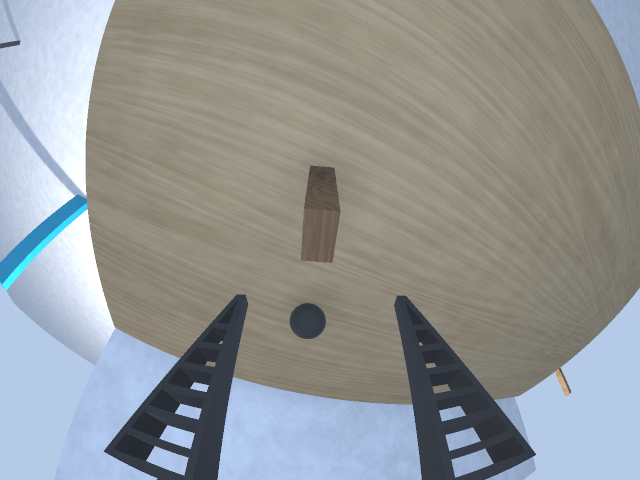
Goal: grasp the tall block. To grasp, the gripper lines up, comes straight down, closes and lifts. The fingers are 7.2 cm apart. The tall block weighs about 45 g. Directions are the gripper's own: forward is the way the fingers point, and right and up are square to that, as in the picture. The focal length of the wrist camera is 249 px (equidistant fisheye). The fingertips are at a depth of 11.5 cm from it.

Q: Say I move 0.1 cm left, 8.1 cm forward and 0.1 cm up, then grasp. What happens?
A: It's held firmly, and lifts cleanly.

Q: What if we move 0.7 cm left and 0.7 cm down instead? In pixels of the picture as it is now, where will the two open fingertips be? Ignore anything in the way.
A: [236, 308] and [378, 310]

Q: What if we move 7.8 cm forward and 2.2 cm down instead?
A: [275, 243] and [367, 244]

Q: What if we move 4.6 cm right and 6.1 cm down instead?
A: [336, 361] and [437, 353]

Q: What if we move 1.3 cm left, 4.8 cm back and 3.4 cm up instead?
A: [148, 338] and [409, 353]

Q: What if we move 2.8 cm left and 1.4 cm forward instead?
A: [205, 276] and [336, 280]

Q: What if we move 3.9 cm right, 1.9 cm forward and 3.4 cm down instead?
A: [326, 314] and [434, 310]

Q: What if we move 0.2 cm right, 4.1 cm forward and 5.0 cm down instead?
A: [274, 303] and [372, 303]

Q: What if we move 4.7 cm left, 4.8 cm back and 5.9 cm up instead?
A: [48, 265] and [261, 285]
